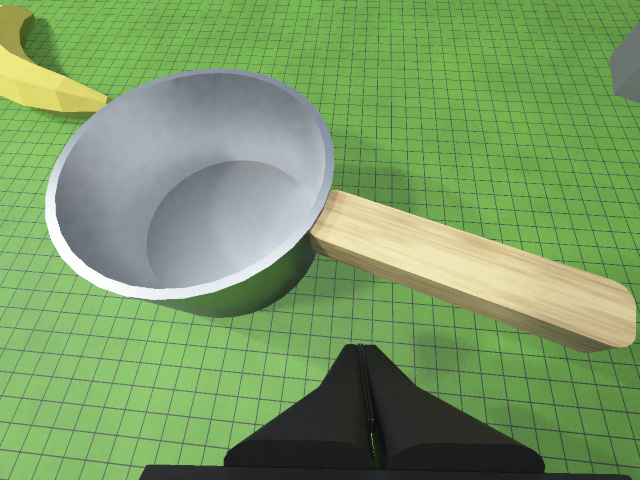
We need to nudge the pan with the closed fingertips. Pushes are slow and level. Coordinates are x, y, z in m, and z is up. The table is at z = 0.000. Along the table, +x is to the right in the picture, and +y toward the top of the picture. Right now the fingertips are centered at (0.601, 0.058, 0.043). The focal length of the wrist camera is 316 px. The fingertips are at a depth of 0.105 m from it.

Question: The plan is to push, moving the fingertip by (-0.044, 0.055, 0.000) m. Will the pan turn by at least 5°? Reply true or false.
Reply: false

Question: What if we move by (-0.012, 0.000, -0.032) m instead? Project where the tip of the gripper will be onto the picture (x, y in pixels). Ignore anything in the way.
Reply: (325, 358)

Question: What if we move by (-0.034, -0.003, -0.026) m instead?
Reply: (270, 366)

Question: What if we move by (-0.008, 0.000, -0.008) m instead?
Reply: (335, 351)

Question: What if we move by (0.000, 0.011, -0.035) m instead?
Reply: (352, 332)
